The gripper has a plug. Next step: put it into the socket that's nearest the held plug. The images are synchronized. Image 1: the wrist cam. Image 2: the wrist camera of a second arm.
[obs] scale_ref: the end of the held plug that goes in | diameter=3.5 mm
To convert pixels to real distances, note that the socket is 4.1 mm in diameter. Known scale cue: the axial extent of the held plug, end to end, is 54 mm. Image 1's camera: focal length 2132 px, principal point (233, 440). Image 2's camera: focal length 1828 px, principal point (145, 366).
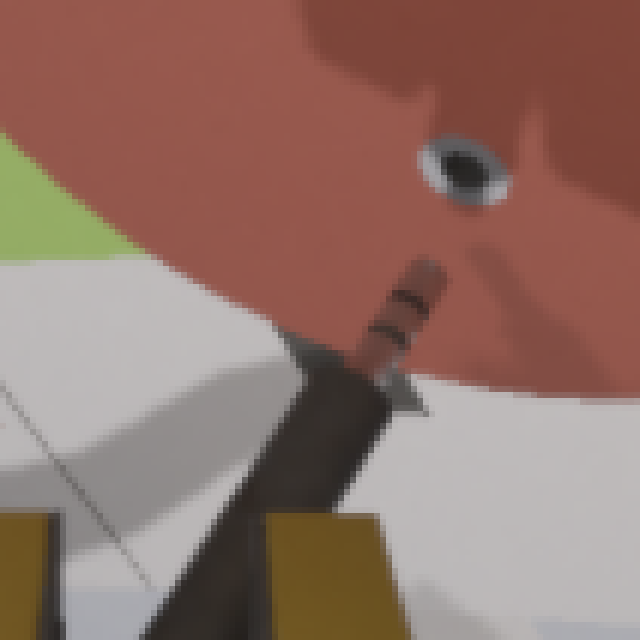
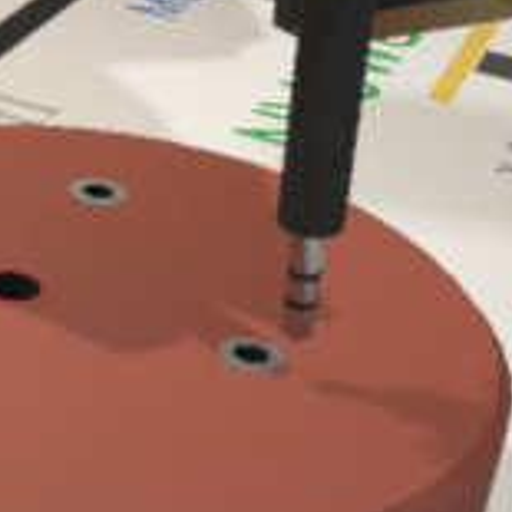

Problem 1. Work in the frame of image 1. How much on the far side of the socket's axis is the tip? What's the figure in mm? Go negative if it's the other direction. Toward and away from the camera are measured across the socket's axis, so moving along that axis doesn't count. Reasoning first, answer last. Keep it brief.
Image 1: tip at (431, 269), socket at (464, 171)
Image 2: tip at (296, 335), socket at (251, 354)
Let g be the gap along the axis, d the offset away from image 1's camera, and s the offset to the right in image 1
s ≈ 1.1 mm
In image 1 it looks 7.9 mm out along the axis: 0.76 g + 0.65 d = 7.9
In image 2 it looks 2.8 mm out along the axis: 0.87 g - 0.4 d + 0.3 s = 2.8
Solving: g = 5.5 mm, d = 5.7 mm
So: 5.7
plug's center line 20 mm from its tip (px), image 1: (314, 455)
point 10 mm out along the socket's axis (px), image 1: (419, 263)
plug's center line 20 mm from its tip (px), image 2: (317, 169)
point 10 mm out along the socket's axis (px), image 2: (266, 274)
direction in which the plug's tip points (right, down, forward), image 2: [-0.06, 0.82, 0.57]
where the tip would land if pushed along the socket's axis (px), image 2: (287, 379)
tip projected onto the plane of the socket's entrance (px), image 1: (455, 219)
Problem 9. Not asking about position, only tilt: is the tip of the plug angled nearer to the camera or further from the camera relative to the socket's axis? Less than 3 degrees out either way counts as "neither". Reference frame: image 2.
further
